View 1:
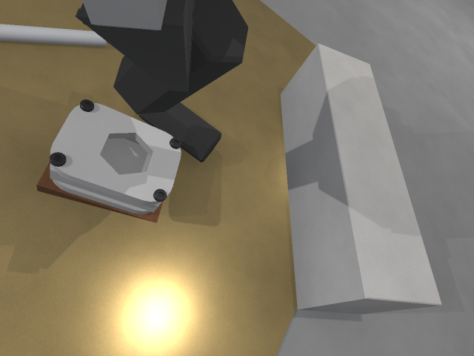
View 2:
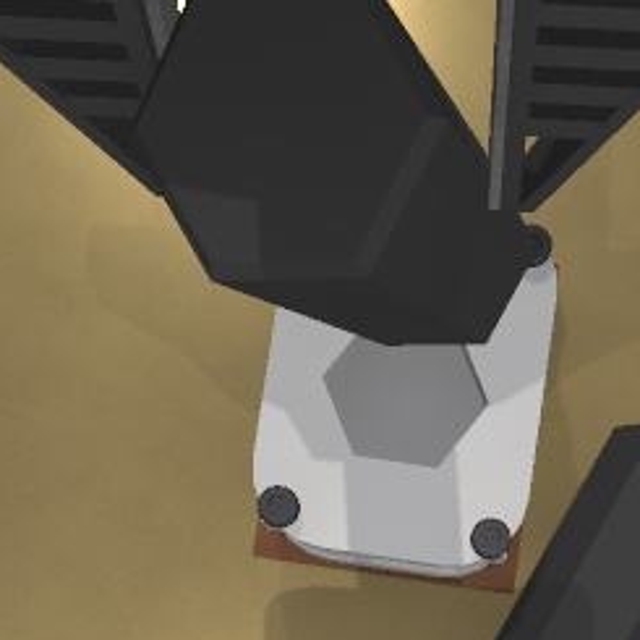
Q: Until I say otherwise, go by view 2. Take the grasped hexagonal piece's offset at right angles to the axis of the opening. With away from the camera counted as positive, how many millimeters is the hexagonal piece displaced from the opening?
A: 4.4 mm

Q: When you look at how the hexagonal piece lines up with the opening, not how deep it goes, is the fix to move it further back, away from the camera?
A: No

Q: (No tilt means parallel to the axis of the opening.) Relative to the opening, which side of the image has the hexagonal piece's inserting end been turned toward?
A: Right

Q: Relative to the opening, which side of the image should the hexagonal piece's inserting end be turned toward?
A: Left

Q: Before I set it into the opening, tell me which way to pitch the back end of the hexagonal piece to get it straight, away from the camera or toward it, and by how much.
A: Away from the camera by 12°

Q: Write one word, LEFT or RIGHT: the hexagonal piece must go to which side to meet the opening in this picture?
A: LEFT

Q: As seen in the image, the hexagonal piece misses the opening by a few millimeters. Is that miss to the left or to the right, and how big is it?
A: To the right, 4.3 mm

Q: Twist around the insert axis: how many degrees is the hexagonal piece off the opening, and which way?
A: 7°, counterclockwise

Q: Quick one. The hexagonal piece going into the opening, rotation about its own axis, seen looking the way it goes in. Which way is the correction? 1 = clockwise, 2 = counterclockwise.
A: 1

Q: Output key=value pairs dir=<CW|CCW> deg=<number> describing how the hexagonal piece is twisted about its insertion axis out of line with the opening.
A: dir=CCW deg=7
